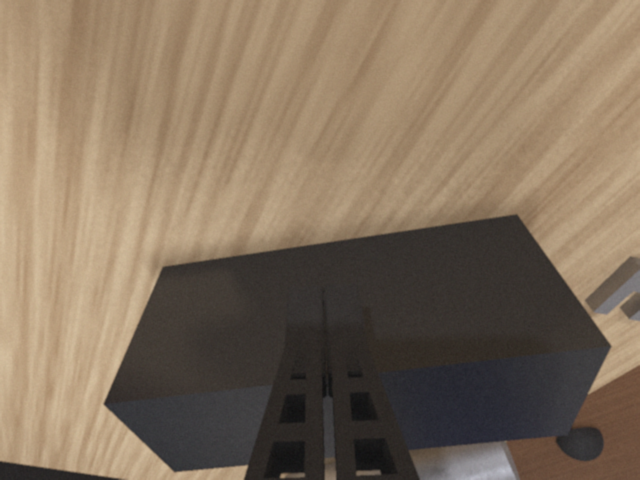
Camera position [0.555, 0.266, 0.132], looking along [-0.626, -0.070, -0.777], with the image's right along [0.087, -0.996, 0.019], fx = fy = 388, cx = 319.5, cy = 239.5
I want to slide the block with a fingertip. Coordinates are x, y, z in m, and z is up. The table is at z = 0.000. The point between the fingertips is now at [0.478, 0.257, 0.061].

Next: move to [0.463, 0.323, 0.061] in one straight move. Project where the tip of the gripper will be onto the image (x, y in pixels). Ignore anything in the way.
[84, 323]

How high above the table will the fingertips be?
0.061 m

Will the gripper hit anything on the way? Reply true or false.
false

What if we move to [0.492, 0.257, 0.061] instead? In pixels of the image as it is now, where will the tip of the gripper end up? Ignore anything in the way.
[329, 258]

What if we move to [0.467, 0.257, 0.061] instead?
[320, 325]

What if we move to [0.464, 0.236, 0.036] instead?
[380, 273]
